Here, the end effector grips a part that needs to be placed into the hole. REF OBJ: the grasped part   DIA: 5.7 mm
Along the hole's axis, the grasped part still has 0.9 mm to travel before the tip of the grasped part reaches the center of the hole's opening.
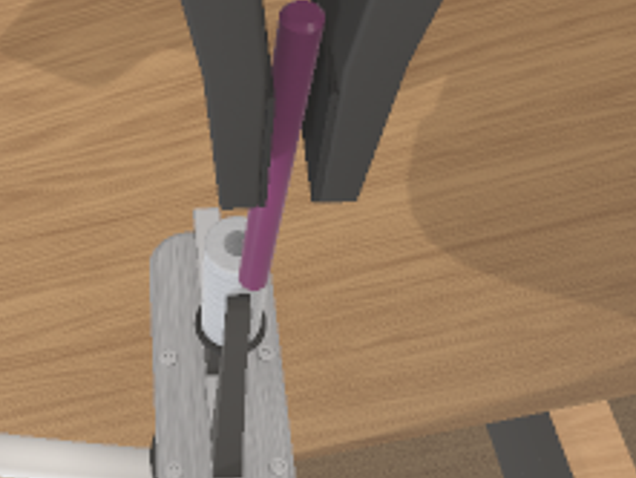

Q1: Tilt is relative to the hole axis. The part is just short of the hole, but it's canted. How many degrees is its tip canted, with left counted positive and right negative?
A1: +2°
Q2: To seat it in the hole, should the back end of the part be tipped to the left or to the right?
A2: left
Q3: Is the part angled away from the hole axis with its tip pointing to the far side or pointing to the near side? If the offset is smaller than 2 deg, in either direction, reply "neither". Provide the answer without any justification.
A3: neither
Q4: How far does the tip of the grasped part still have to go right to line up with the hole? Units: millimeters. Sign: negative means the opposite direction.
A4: -3.5
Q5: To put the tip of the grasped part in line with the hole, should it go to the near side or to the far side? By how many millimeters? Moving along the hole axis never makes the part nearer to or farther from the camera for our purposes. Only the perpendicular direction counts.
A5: Far side, 8.3 mm
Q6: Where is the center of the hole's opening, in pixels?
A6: (238, 243)
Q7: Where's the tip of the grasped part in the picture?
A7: (252, 279)
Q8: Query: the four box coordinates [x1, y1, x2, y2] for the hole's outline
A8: [223, 230, 253, 256]
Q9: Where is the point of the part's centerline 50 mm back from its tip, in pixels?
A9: (285, 105)
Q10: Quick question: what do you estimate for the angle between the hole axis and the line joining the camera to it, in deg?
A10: 32 deg
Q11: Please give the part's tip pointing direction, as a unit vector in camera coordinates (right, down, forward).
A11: [0.03, 0.49, 0.87]
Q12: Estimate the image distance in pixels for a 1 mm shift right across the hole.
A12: 5.1
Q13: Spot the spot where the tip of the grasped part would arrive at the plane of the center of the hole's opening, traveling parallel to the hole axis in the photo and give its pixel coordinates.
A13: (252, 282)
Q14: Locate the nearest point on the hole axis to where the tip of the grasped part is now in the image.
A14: (238, 241)
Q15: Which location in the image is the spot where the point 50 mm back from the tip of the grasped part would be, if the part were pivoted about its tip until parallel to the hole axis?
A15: (276, 103)
